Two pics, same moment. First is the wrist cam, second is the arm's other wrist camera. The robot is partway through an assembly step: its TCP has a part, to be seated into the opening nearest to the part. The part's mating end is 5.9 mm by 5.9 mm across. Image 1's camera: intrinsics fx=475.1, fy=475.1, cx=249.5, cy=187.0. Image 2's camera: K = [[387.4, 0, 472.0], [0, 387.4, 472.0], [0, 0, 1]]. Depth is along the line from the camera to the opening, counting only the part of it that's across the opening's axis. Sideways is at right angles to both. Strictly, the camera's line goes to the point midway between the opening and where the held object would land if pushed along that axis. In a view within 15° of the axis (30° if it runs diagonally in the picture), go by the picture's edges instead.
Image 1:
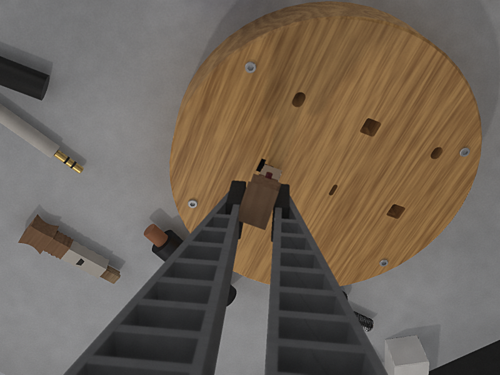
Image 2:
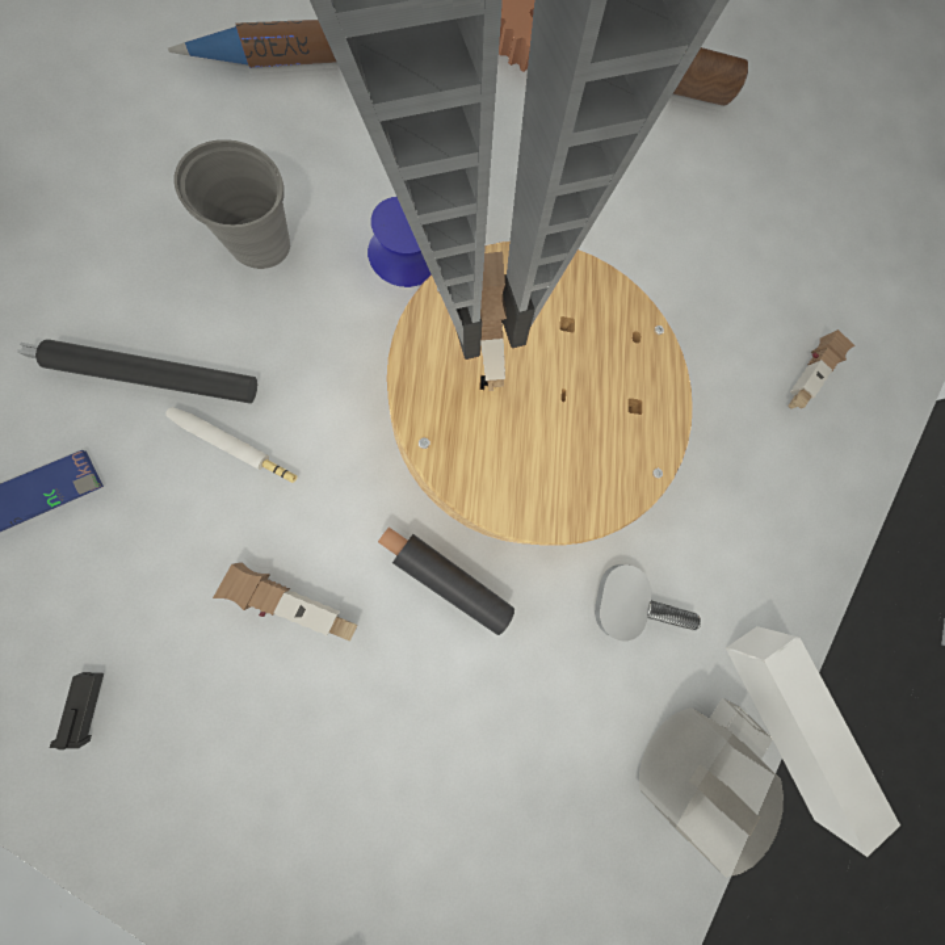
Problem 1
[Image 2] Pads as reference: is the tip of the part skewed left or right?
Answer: Right
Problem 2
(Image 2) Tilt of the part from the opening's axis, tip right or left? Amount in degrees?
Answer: Right, 21 degrees
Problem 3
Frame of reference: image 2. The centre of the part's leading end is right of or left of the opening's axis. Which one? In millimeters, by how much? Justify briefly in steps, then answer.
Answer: Tip at [496, 384], opening at [487, 383]
Gap along the axis ≈ 1.6 mm
Pushed straight in, it lands at [495, 386]
Its miss has a component of 8.2 px right
Scale that way ≈ 2.57 px/mm
Offset = 8.2 / 2.57 = 3.2 mm
Final answer: Right, 3.2 mm
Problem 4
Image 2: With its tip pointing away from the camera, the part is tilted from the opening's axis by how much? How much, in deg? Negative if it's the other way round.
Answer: -6
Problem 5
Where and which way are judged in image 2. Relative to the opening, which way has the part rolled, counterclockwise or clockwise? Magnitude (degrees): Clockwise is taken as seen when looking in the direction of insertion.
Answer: Counterclockwise, 6 degrees
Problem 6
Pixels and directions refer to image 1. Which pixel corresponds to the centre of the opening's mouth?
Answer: [265, 166]
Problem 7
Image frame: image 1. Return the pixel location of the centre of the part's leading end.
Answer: [272, 172]
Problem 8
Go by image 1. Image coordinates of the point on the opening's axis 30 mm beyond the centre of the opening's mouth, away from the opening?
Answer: [271, 209]
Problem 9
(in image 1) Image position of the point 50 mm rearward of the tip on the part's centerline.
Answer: [257, 205]
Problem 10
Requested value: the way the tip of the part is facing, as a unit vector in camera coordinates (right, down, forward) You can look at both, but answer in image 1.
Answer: [0.14, -0.23, 0.96]
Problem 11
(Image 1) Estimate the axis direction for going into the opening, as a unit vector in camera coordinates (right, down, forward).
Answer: [-0.05, -0.54, 0.84]
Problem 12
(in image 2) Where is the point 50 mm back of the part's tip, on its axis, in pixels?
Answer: [486, 271]
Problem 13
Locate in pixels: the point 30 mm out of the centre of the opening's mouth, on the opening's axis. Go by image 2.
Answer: [507, 347]
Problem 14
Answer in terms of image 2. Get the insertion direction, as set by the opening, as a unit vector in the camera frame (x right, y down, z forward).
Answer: [-0.17, 0.16, 0.97]
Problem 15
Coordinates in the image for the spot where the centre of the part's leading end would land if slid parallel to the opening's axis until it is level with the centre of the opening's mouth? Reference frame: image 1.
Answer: [271, 170]
